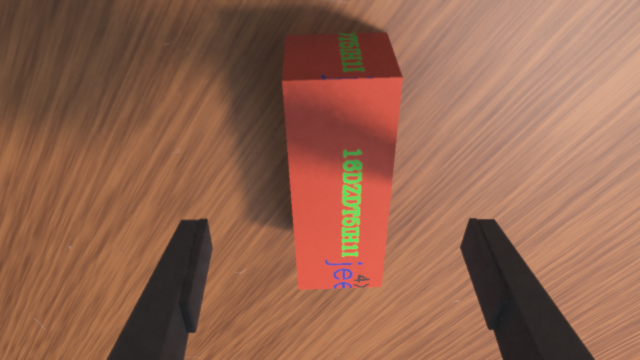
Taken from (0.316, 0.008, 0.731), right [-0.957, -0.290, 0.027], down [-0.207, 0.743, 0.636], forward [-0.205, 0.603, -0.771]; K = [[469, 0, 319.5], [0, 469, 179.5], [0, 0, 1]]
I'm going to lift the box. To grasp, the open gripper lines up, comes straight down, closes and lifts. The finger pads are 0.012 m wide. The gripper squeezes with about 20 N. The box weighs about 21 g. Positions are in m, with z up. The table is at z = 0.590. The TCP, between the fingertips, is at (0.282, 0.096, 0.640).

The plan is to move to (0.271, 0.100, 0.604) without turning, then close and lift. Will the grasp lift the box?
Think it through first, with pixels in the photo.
Open fingertips: (257, 170) and (458, 170)
Their height above the table: 0.014 m
Way in: clear.
The fingers overlap it by 0.016 m from their tips.
Width at the pads: 0.031 m
Once gripped, the pads press on it head-on.
Weight: about 21 g
Center of mass: (338, 173), 0.001 m horizontally from the middle of where it's gripped
The pads can hold that.
Answer: Yes

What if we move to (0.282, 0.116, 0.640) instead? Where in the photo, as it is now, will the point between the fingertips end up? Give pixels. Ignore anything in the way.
(317, 277)
